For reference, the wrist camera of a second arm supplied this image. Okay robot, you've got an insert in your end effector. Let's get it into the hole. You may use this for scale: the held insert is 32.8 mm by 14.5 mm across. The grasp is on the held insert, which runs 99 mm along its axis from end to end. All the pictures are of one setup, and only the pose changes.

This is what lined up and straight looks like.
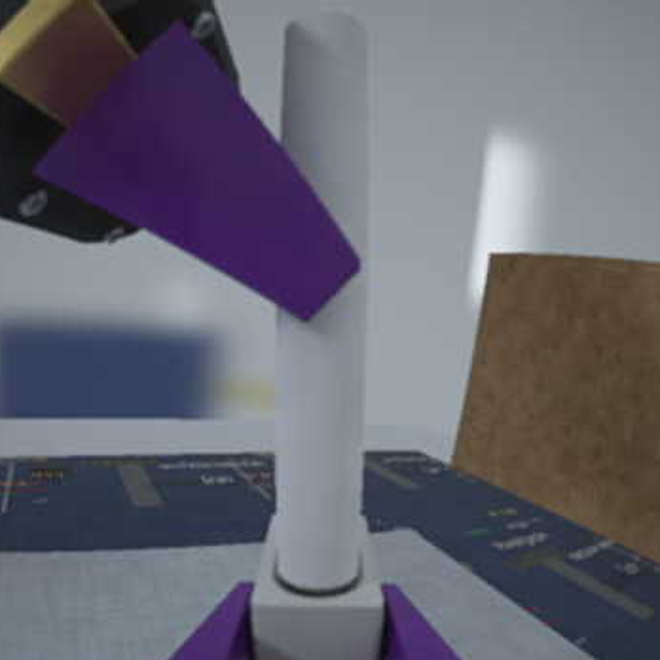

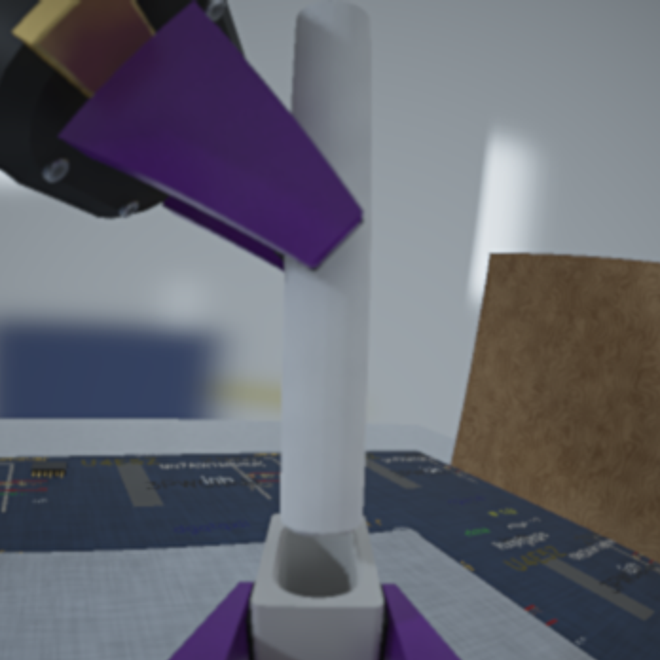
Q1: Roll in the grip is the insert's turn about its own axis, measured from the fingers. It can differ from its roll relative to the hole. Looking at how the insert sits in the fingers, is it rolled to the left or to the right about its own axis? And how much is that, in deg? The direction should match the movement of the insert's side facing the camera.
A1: 0 deg

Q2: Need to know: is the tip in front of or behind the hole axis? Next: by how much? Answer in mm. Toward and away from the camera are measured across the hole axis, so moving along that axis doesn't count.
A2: behind, 2.3 mm

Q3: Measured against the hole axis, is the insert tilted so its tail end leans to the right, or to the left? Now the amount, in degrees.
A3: 0 deg

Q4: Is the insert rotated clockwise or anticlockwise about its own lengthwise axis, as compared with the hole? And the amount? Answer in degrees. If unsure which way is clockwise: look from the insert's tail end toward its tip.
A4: clockwise, 1 deg

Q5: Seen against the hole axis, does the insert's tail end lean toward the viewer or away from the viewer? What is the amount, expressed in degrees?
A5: away, 3 deg

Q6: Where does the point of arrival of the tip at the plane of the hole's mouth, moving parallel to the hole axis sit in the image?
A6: (321, 547)

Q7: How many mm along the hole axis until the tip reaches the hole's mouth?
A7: 8.4 mm

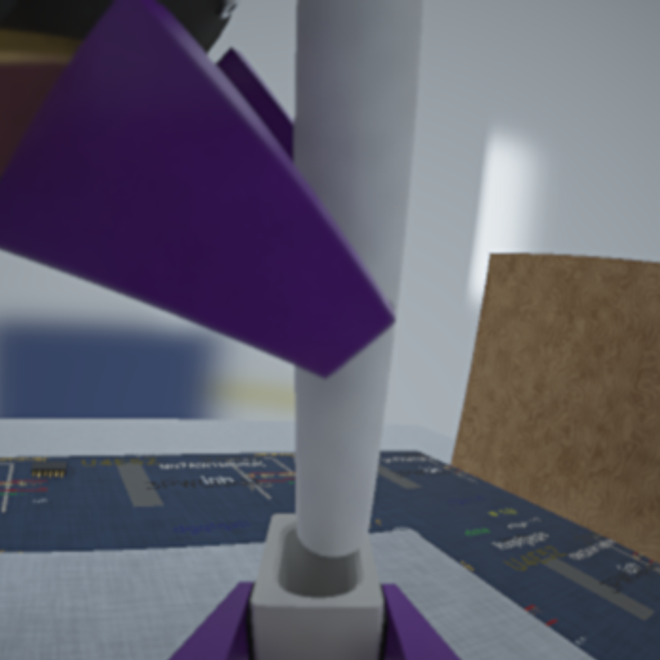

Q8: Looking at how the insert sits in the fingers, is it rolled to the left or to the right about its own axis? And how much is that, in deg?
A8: 0 deg

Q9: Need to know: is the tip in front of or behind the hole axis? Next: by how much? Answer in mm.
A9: behind, 11.5 mm

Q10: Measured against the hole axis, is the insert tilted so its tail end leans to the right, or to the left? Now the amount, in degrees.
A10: right, 1 deg

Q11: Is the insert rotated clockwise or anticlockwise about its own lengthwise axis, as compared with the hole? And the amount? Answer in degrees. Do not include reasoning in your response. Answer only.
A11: 0 deg

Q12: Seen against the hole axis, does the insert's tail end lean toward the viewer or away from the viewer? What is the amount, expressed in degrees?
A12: toward, 27 deg

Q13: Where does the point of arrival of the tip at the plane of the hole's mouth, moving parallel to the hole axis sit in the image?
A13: (331, 529)

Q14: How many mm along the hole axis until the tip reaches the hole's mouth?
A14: 7.2 mm
